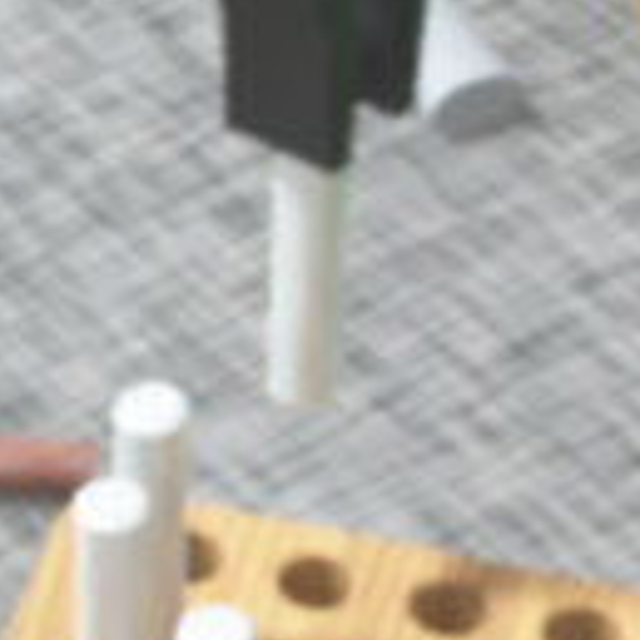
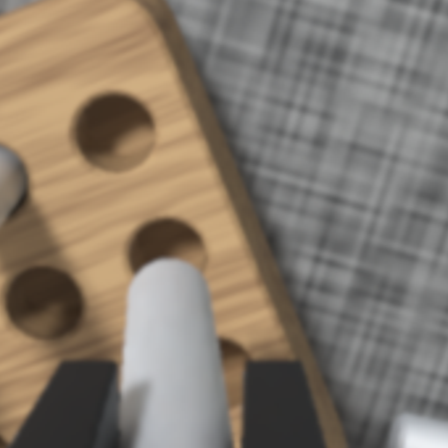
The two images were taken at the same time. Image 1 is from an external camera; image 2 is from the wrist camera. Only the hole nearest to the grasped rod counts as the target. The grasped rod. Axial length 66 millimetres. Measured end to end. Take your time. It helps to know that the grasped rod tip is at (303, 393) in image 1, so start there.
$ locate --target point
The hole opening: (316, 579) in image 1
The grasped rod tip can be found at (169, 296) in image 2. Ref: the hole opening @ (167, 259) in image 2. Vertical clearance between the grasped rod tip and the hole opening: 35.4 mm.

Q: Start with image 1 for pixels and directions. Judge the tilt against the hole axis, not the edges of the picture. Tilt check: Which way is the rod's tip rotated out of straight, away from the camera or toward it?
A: The tip is rotated 6° toward the camera.

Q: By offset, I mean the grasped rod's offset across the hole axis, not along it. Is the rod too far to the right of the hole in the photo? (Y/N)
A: N

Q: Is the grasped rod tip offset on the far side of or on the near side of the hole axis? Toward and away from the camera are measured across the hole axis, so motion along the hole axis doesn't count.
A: far side
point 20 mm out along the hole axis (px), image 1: (321, 491)
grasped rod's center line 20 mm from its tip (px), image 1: (307, 289)
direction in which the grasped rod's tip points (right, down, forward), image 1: [0.05, 0.77, 0.64]
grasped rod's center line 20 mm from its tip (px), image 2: (171, 345)
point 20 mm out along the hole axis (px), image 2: (157, 302)
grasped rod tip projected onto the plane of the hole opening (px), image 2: (185, 220)
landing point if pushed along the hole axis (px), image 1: (295, 552)
